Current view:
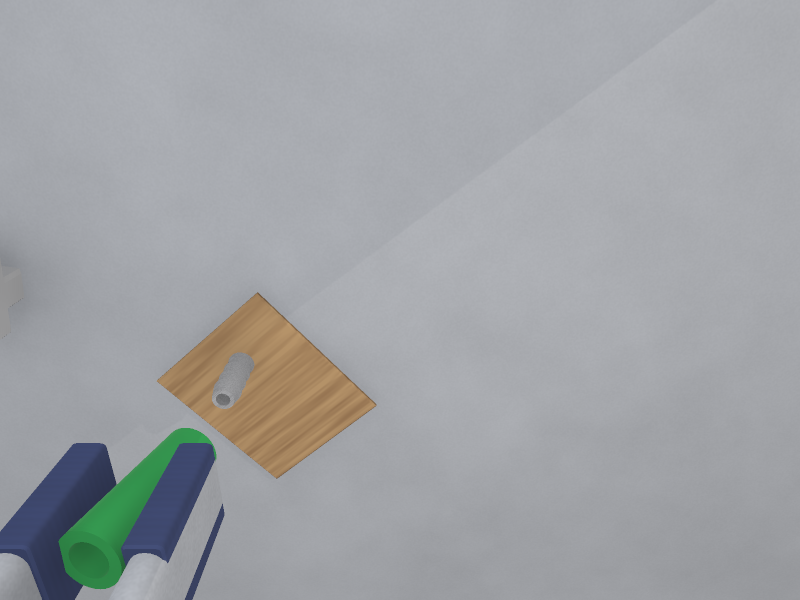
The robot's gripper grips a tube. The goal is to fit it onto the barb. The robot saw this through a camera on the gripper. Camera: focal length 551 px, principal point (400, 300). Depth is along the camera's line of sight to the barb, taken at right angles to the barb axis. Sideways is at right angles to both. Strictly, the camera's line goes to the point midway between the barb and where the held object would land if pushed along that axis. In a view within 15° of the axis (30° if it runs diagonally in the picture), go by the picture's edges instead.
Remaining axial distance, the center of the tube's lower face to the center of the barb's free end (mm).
21 mm

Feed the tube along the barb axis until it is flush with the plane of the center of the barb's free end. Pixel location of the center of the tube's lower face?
(215, 405)

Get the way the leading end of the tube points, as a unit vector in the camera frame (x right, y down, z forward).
[0.17, -0.31, 0.94]

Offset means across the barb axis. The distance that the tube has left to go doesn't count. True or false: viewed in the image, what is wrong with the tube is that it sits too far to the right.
False

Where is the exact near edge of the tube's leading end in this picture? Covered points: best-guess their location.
(201, 431)

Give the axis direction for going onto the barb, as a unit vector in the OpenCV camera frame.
[0.00, -0.41, 0.91]

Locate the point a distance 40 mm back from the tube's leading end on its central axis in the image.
(89, 559)

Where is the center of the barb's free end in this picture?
(223, 399)

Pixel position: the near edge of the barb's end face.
(227, 391)

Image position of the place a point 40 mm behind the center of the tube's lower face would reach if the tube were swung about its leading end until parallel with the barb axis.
(125, 577)

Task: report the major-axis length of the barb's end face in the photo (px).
23 px

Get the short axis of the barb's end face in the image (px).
18 px

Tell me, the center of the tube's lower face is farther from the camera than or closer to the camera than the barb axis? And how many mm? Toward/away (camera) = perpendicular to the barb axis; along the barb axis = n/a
farther, 3 mm

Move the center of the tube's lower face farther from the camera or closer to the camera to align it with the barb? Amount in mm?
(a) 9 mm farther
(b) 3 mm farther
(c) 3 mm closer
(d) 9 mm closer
c

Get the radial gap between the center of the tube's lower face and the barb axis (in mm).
3 mm
